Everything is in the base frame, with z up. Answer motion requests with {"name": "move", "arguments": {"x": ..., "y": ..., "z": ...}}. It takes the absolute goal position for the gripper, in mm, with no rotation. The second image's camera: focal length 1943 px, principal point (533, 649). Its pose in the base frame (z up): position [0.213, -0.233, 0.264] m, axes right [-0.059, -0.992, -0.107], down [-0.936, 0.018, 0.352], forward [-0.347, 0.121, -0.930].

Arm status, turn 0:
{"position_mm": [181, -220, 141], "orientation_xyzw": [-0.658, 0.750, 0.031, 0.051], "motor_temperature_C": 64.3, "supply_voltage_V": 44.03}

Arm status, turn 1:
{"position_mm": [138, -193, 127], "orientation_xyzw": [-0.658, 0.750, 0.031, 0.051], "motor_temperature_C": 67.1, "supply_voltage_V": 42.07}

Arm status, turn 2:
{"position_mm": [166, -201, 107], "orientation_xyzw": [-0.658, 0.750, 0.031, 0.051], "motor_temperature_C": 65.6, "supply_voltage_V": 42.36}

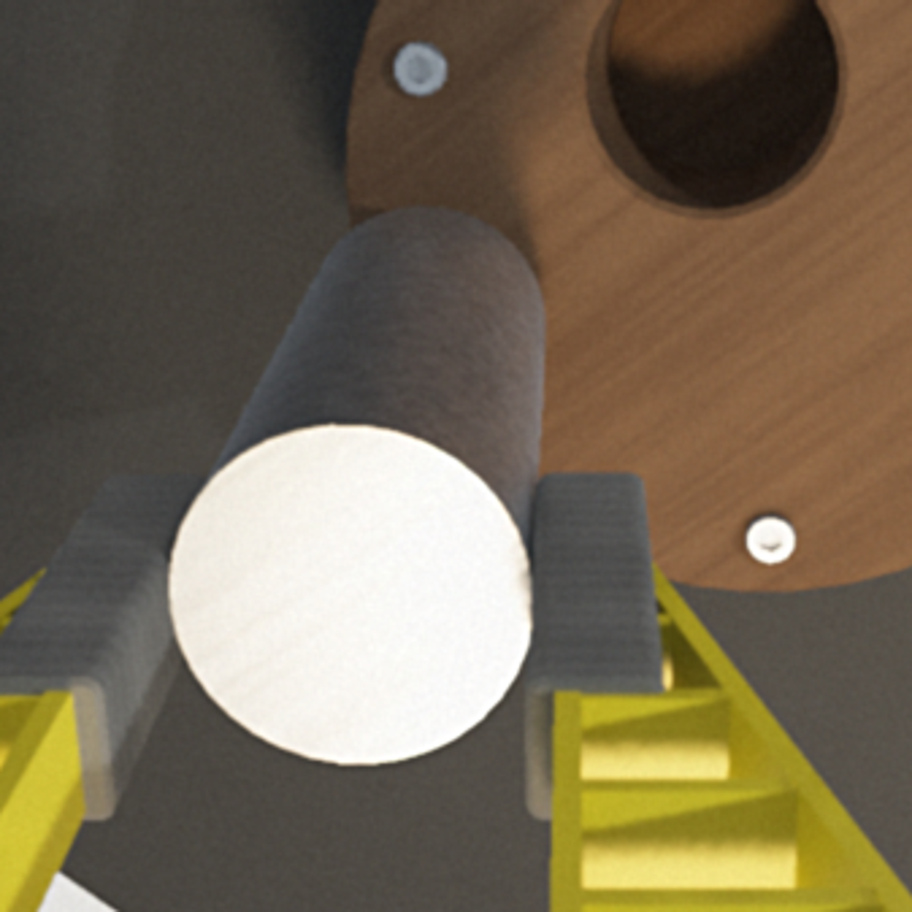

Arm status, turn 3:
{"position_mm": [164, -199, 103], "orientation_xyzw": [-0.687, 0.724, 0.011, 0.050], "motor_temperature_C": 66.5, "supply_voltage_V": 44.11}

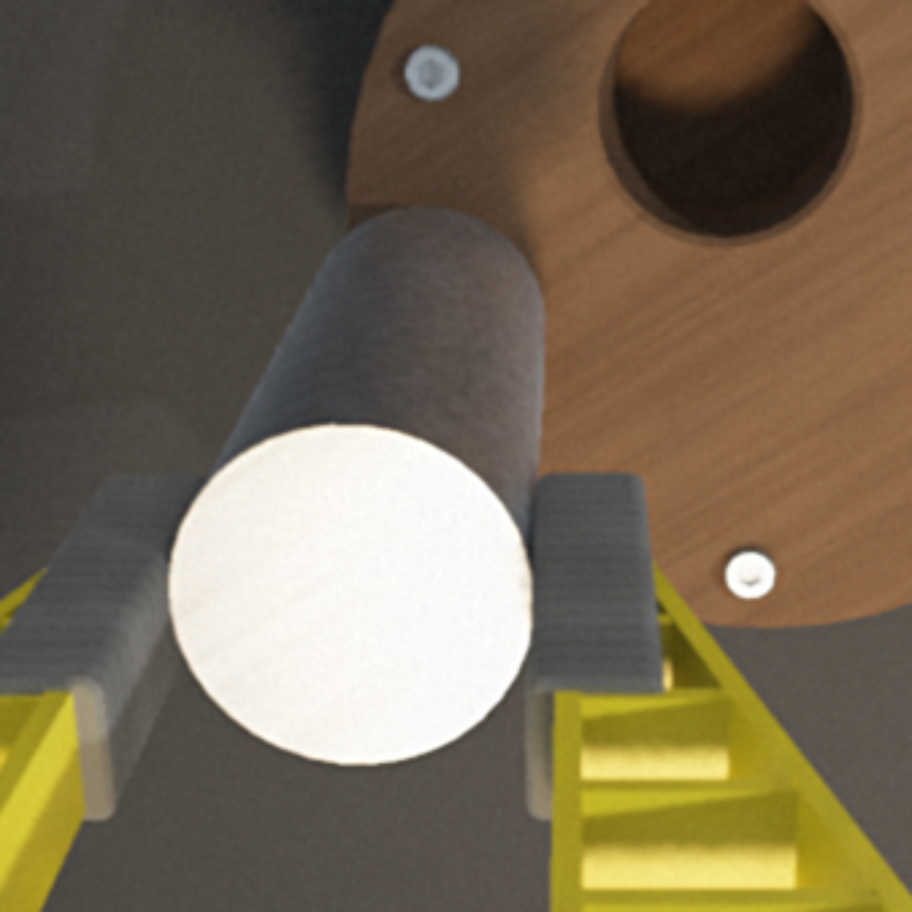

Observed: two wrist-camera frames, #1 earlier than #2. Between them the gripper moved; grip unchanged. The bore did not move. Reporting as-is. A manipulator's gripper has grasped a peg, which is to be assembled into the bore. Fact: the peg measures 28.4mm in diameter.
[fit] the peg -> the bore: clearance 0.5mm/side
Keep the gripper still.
{"name": "move", "arguments": {"x": 164, "y": -199, "z": 103}}
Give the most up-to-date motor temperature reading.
66.5 C
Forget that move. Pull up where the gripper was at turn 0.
[181, -220, 141]
